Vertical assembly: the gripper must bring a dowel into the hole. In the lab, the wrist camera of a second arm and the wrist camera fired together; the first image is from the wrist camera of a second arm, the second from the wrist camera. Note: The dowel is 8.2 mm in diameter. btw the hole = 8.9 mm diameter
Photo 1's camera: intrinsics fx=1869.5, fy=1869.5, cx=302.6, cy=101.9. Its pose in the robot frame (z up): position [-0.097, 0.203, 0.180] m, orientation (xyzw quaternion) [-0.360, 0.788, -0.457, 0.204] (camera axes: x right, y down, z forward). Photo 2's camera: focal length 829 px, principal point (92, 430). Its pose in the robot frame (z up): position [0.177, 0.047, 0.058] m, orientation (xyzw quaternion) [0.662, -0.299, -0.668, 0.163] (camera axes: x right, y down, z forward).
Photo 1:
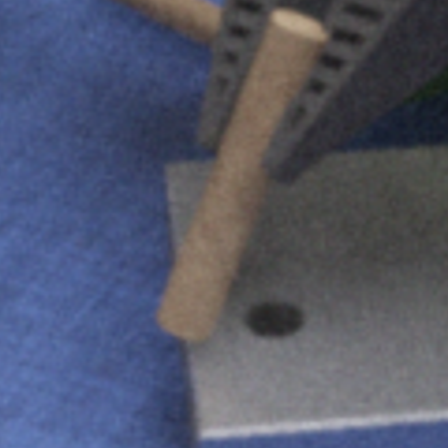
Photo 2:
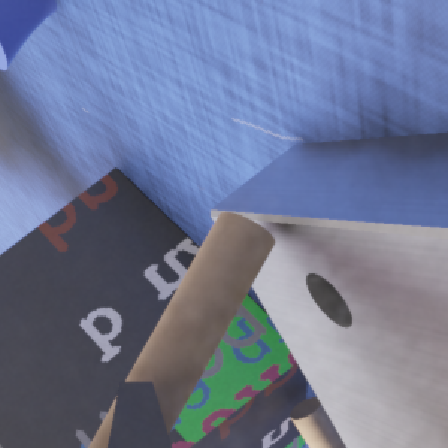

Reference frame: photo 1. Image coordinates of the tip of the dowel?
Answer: (183, 324)
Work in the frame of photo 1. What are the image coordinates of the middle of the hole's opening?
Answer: (274, 319)
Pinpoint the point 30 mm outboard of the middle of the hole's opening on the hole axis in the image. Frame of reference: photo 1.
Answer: (274, 142)
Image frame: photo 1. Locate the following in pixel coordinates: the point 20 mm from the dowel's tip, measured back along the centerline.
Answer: (231, 201)
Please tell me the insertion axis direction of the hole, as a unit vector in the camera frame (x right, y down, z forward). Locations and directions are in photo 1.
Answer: [-0.01, 0.87, 0.50]
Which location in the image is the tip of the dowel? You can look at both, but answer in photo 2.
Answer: (246, 229)
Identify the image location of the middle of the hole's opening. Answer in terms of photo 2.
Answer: (328, 300)
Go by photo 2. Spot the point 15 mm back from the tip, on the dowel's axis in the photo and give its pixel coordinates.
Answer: (190, 329)
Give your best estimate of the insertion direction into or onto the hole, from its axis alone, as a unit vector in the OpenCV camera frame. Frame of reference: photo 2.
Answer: [0.79, -0.61, 0.05]
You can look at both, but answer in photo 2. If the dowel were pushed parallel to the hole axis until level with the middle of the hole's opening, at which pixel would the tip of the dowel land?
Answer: (266, 214)
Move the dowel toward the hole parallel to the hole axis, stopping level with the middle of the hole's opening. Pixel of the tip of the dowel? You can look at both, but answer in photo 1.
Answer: (183, 343)
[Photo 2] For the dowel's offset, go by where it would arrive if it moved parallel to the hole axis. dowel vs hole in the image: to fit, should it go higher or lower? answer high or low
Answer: low
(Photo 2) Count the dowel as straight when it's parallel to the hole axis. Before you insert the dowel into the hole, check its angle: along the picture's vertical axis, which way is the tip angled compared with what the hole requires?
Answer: Up
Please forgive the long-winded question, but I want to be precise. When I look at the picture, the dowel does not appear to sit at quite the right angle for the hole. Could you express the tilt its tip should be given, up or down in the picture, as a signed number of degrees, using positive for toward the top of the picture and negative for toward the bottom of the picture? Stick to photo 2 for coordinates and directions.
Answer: -23°
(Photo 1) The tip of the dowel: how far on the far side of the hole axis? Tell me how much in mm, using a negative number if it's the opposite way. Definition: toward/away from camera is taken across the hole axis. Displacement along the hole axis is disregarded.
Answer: -5.2
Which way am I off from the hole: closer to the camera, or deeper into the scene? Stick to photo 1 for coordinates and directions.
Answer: Closer to the camera.
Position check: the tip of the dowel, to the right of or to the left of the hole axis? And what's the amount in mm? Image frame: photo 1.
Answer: 13.0 mm left
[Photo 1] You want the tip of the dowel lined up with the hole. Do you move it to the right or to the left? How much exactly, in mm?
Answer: 13.0 mm right
